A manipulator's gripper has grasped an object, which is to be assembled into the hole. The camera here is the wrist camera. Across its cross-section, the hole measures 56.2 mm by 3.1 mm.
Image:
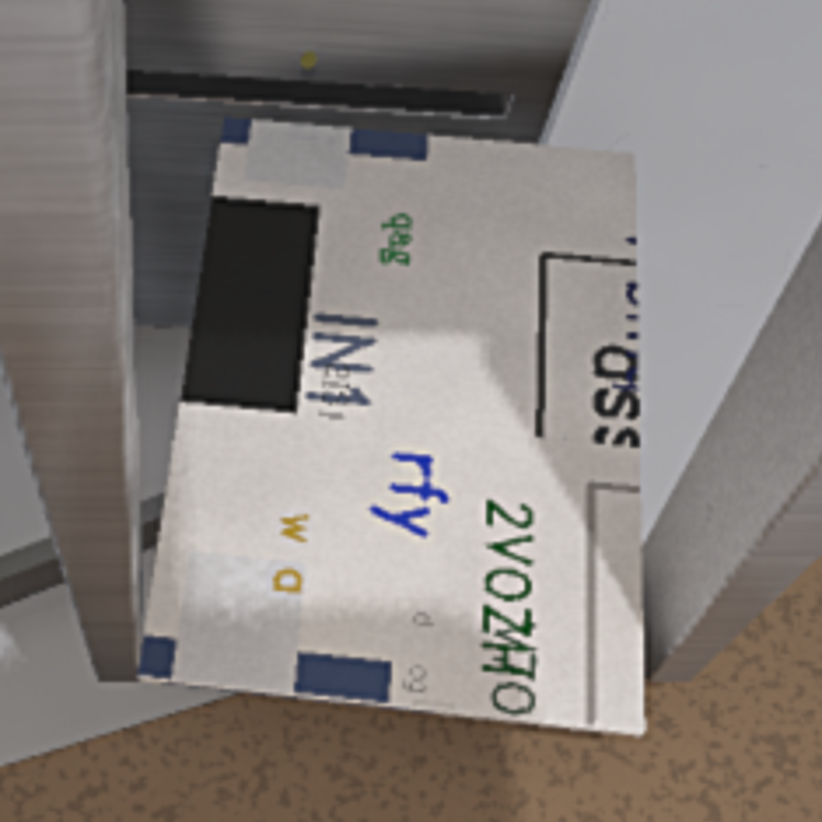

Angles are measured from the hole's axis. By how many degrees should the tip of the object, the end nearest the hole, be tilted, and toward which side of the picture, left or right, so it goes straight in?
7° to the left

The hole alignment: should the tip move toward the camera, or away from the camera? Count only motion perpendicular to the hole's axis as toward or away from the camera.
toward

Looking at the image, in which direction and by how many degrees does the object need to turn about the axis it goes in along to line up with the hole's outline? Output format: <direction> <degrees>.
clockwise 3

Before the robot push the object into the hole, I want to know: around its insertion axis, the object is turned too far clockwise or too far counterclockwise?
Too far counterclockwise

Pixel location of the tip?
(427, 137)

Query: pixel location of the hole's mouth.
(302, 93)

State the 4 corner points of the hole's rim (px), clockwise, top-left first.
(93, 68), (512, 94), (504, 118), (93, 92)

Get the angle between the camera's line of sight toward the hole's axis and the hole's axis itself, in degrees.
34

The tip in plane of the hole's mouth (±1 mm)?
no

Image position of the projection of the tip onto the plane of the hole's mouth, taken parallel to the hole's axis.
(422, 96)

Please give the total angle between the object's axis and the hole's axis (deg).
7
